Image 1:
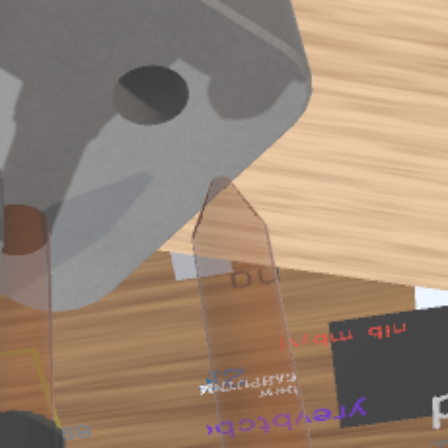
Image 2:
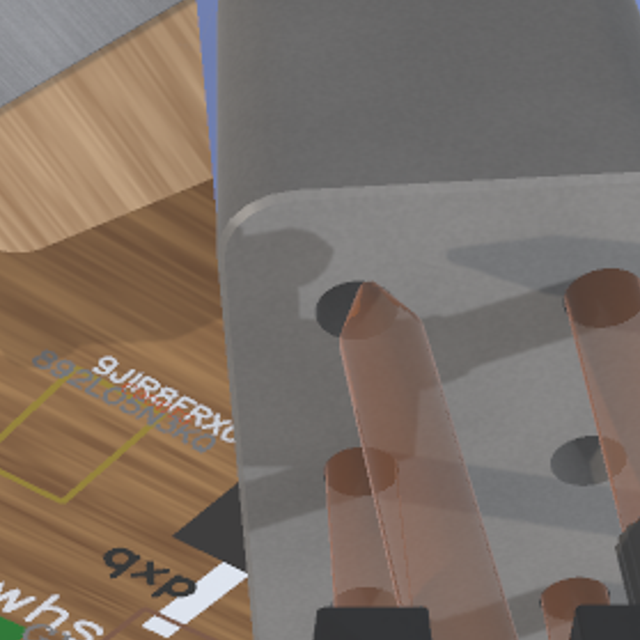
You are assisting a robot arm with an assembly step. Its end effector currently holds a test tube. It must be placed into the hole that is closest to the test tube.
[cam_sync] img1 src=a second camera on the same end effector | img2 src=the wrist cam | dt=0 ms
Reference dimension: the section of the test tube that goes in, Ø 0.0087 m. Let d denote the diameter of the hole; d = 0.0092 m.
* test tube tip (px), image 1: (220, 181)
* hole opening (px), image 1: (150, 95)
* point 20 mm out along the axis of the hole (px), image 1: (164, 215)
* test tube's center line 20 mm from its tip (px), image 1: (245, 327)
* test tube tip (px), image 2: (369, 289)
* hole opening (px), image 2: (356, 311)
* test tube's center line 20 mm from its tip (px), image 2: (405, 425)
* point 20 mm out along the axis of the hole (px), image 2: (370, 454)
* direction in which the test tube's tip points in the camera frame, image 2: [-0.09, -0.48, 0.87]
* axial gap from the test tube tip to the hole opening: 7.4 mm
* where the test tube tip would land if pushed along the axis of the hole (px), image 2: (363, 240)
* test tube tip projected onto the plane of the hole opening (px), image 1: (213, 140)
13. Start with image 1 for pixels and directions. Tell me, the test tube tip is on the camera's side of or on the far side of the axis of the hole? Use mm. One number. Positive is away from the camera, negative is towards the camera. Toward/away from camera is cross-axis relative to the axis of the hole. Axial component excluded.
+8.4
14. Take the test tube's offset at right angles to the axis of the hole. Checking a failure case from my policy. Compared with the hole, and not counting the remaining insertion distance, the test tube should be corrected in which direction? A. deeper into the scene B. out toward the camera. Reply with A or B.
B
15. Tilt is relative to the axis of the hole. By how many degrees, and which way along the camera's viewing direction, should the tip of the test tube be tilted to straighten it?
8° away from the camera
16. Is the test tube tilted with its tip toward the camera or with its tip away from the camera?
It's tilted 8° with its tip toward the camera.
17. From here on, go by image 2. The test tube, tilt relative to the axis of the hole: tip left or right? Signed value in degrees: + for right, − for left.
-5
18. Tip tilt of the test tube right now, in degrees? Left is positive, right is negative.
+5°
